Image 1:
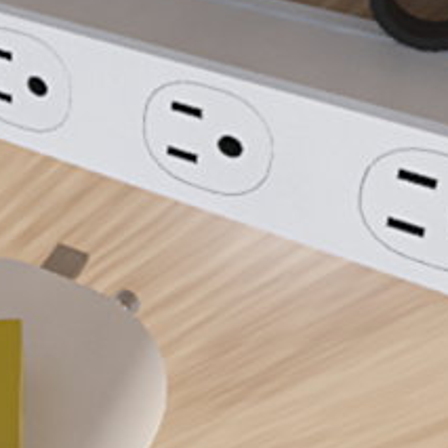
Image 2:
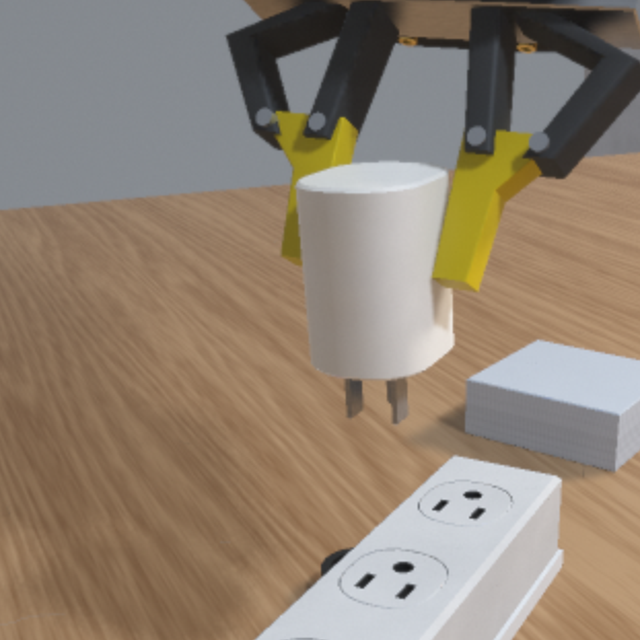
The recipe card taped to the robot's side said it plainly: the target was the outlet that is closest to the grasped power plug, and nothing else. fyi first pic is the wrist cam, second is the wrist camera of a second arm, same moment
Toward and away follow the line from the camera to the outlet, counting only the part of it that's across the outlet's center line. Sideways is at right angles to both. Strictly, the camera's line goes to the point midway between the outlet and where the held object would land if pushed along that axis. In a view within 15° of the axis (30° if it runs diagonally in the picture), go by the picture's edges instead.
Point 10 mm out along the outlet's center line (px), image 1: (191, 163)
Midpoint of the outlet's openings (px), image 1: (205, 138)

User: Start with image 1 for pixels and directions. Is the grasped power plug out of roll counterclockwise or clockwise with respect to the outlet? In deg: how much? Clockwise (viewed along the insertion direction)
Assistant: 2° counterclockwise
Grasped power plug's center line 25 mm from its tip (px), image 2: (381, 316)
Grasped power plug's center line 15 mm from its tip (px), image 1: (61, 345)
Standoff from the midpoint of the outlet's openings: 52 mm
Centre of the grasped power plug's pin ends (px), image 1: (99, 287)
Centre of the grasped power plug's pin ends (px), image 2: (386, 410)

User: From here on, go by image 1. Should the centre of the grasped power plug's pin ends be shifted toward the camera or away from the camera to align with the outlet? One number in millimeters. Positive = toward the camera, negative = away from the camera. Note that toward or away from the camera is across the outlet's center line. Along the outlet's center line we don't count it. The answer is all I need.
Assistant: 1

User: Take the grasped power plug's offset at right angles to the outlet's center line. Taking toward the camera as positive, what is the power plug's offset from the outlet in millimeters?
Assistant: -1 mm
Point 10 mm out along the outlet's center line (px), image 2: (393, 546)
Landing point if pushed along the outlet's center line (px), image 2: (389, 582)
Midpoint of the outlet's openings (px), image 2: (393, 577)
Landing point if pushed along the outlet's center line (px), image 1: (192, 135)
